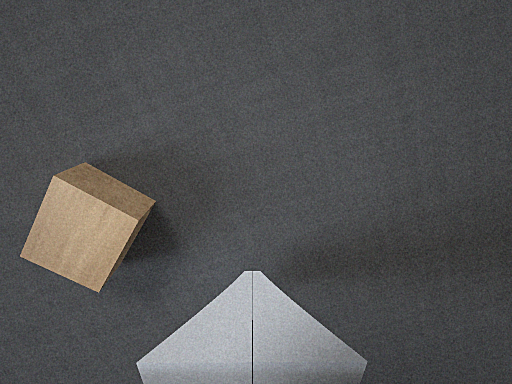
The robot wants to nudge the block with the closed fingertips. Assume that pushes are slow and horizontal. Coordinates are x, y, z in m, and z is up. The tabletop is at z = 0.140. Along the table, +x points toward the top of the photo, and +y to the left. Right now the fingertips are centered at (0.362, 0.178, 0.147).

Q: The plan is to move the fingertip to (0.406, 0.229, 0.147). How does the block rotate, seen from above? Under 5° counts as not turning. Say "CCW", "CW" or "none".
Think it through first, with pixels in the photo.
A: The push goes from (252, 284) to (124, 194).
In the photo, it goes mostly left.
The center of mass is at (91, 227). Projected to the push's height, it's at (94, 224).
The push's line passes above the center of mass.
Pushing left, above the center of mass, turns it counterclockwise.
Answer: CCW
